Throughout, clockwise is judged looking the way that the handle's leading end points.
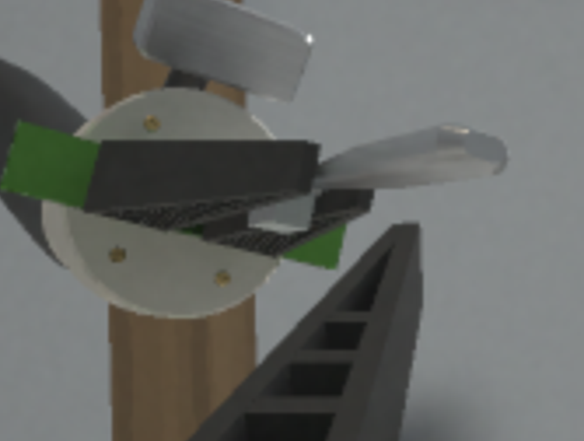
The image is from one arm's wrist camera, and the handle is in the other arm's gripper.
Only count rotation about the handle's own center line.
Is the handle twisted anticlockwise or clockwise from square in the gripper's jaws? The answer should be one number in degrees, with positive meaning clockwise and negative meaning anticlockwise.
+1
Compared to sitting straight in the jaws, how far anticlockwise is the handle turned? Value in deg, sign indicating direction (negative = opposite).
-1
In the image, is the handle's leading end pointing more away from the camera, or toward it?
toward
